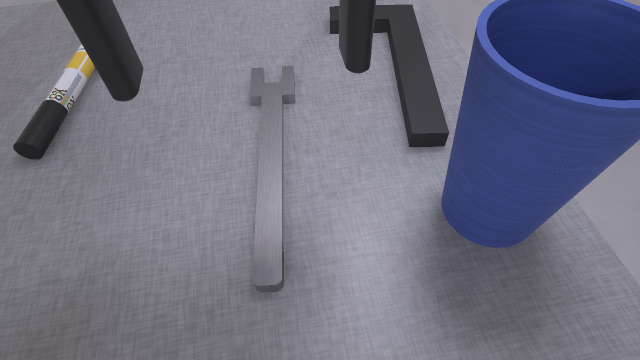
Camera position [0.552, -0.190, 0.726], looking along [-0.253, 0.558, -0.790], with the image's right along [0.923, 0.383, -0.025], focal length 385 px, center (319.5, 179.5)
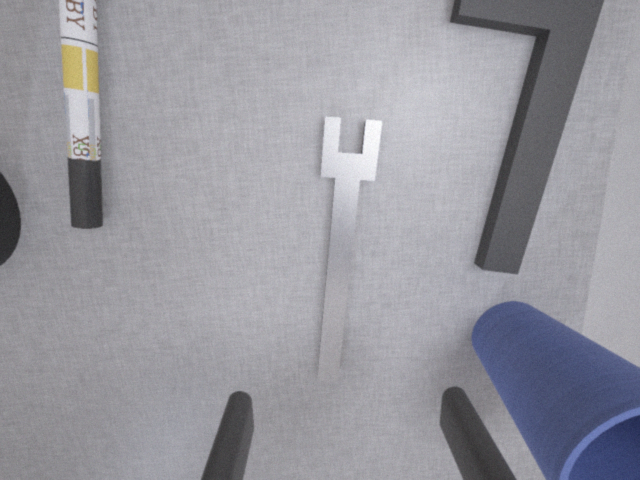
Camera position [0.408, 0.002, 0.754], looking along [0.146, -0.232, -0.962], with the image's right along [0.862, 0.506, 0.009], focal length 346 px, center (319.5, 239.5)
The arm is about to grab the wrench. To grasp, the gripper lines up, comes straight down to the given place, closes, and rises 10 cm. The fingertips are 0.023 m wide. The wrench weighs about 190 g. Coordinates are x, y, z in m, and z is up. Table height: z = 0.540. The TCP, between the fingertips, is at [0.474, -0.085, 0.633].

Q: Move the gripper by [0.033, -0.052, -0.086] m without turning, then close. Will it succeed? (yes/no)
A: no

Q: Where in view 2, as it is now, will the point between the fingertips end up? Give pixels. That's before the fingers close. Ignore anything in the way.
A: [337, 391]

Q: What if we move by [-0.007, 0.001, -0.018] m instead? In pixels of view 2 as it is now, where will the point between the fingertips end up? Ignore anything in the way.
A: [332, 371]

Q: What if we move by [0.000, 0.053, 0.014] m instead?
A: [430, 329]

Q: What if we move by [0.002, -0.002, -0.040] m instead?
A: [340, 358]
